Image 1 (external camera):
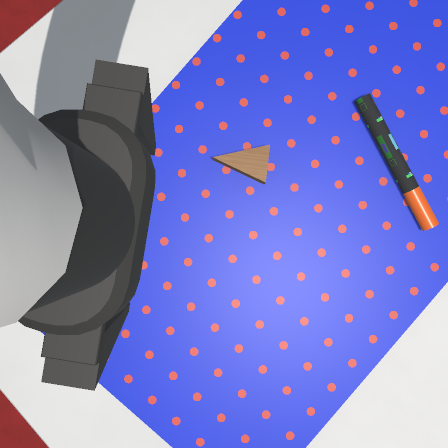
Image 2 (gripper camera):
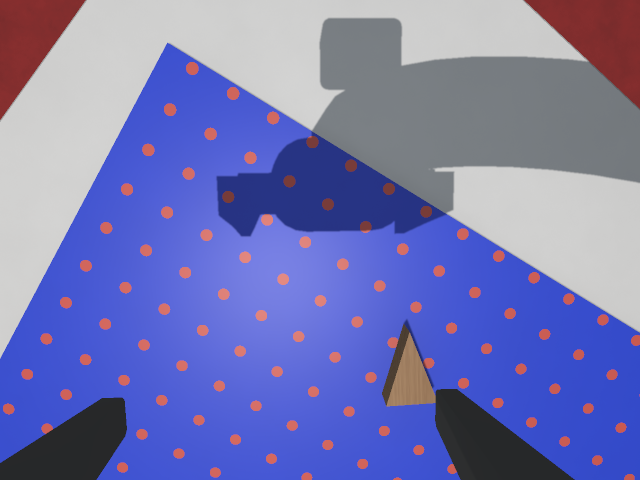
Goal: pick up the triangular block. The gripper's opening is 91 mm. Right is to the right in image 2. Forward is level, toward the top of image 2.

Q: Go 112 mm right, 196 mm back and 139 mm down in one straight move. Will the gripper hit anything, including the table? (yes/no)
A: no
